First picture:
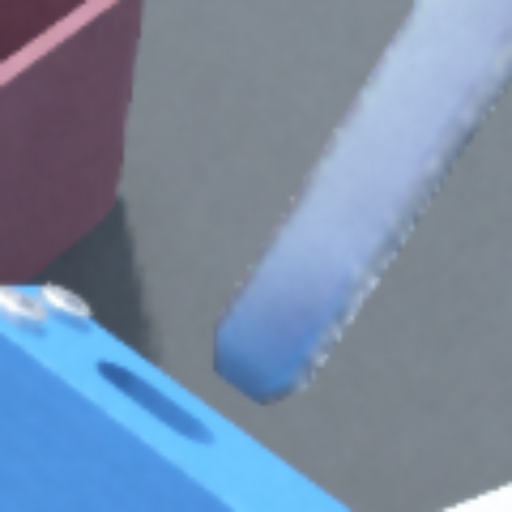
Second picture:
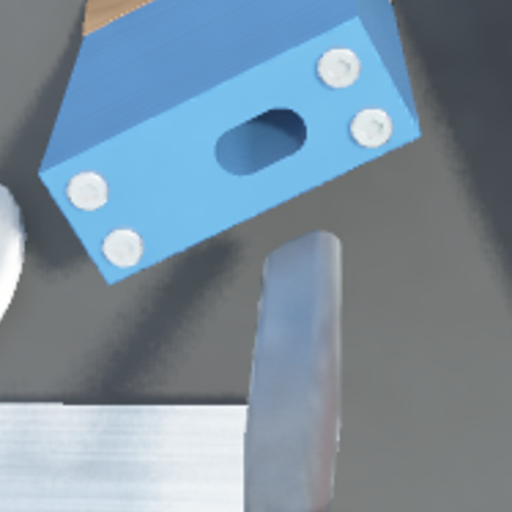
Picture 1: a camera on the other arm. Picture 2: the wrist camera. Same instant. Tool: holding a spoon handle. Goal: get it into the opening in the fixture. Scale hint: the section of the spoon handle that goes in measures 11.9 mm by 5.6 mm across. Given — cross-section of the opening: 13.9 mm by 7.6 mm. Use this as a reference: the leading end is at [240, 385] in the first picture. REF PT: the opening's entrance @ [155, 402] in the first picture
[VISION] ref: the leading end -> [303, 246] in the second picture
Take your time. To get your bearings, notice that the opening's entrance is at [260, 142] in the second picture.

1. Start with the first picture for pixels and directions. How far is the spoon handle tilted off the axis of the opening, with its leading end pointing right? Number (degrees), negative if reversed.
-0.6
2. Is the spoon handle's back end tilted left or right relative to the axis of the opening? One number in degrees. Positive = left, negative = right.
-0.6
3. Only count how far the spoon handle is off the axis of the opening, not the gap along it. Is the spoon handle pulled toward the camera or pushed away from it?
pushed
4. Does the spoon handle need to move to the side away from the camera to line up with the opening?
No
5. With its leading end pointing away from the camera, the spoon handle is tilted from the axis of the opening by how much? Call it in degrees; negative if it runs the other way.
3.1
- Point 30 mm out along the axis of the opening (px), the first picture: [319, 134]
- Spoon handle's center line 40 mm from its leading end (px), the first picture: [453, 55]
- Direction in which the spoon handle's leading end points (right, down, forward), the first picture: [-0.47, 0.83, 0.30]
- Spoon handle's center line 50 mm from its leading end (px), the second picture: [291, 432]
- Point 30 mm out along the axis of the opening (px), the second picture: [259, 237]
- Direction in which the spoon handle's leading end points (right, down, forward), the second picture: [0.04, -0.32, 0.95]
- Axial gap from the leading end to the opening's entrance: 1.9 mm
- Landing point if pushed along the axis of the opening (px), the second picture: [303, 240]
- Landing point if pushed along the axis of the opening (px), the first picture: [231, 400]
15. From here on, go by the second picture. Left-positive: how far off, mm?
-5.9 mm
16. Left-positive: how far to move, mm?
5.9 mm
